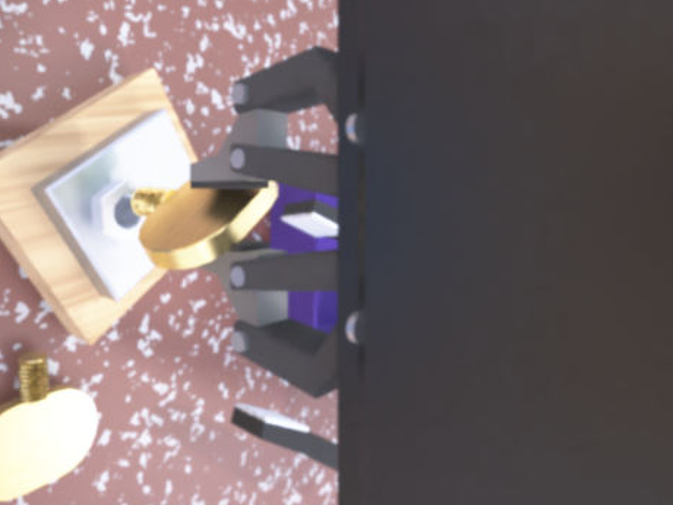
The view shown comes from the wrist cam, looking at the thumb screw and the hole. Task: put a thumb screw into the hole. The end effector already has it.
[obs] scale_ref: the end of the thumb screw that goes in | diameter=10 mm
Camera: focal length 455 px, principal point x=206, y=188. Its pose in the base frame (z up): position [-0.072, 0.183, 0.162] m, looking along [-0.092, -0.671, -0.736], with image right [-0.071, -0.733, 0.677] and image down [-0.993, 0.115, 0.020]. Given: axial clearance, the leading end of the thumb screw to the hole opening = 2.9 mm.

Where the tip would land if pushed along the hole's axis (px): x=137, y=201
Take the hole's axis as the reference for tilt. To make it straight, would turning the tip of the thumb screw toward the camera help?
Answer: No
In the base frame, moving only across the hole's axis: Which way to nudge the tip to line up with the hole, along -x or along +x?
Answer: -x
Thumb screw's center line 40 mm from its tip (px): x=237, y=211
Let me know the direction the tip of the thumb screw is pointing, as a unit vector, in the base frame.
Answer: [0.03, 0.06, -1.00]
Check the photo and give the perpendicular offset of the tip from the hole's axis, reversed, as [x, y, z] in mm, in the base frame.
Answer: [-3.2, 3.7, 0.0]
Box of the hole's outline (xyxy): [114, 196, 142, 228]
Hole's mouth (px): x=128, y=212
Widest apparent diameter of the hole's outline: 32 px
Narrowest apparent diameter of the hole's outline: 27 px
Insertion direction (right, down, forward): [-0.68, -0.02, 0.74]
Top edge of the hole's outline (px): x=130, y=196
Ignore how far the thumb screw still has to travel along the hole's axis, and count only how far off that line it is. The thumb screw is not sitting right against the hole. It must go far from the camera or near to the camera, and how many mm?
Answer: Near to the camera, by 3.0 mm.
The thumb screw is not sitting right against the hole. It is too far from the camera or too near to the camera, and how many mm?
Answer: Too far from the camera, by 3.0 mm.
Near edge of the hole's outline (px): x=114, y=211
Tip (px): x=142, y=201
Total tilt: 4°
